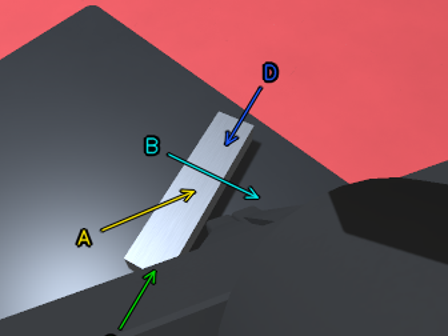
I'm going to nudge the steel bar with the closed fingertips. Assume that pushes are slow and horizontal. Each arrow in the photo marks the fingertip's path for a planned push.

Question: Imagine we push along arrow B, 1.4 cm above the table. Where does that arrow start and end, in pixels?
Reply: From (168, 154) to (257, 197)

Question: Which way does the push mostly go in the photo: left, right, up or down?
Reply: right

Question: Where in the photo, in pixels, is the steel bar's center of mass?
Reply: (195, 192)

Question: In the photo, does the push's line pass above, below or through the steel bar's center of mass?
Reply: Above it

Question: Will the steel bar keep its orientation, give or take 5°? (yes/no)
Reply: no
